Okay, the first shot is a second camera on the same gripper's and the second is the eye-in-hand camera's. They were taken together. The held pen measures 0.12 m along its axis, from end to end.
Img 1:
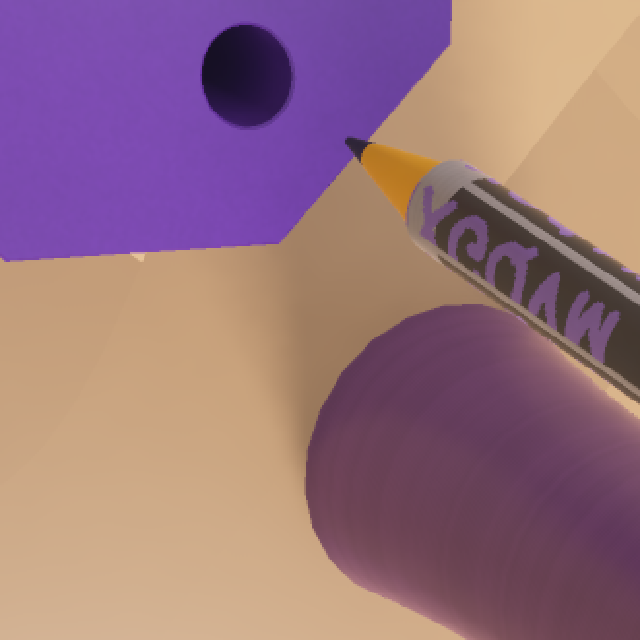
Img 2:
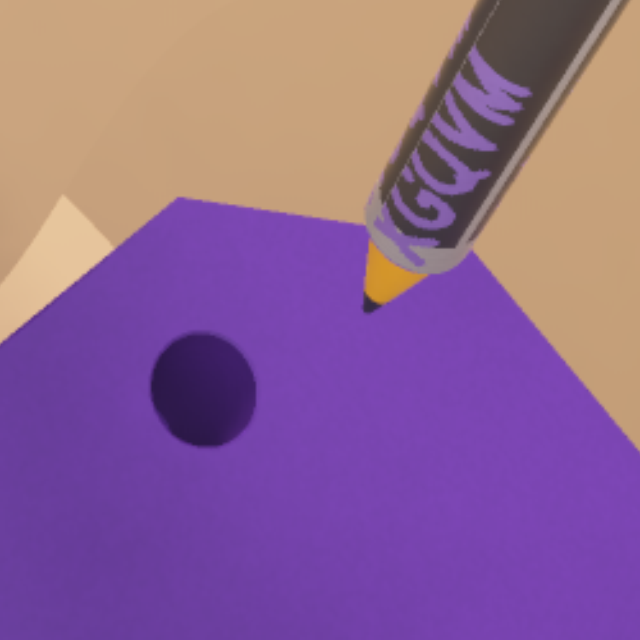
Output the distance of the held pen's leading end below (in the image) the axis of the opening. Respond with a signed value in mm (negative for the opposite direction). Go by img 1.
1.4
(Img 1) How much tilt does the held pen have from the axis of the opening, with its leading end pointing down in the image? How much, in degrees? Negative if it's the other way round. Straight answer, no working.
-6
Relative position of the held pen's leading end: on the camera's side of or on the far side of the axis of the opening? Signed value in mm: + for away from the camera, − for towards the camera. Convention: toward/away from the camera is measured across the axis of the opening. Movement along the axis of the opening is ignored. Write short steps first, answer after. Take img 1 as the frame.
Img 1: leading end at (349, 140), opening at (248, 77)
Img 2: leading end at (367, 309), opening at (205, 389)
Let g be the gap along the axis, d the offset away from img 1's camera, and s the offset downward in img 1
s ≈ 1.4 mm
In img 1 it looks 9.6 mm out along the axis: 0.46 g + 0.89 d - 0.01 s = 9.6
In img 2 it looks 13.6 mm out along the axis: 0.4 g - 0.43 d + 0.81 s = 13.6
Solving: g = 27.5 mm, d = -3.4 mm
So: -3.4
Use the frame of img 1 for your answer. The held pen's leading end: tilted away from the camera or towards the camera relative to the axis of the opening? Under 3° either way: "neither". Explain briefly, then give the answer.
If it were straight, the held pen would be seen about 31° from end-on
It's seen about 42° from end-on
Its rear end leans 42 - 31 = 11° away from the camera, so its leading end points towards the camera
So: Towards
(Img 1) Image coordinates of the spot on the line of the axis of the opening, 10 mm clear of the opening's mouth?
(294, 98)
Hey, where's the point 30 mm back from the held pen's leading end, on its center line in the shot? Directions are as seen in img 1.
(568, 290)
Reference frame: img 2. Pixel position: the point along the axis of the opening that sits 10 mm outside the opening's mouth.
(246, 360)
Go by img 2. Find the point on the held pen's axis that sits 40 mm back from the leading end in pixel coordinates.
(535, 27)
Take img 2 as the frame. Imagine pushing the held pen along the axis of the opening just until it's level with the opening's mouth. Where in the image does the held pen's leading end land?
(243, 393)
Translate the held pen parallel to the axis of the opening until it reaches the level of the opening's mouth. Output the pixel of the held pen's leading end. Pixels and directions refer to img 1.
(215, 77)
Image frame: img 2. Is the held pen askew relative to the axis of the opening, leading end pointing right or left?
Right
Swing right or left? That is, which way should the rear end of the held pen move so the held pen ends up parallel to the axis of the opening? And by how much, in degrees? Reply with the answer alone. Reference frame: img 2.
Right, 7°
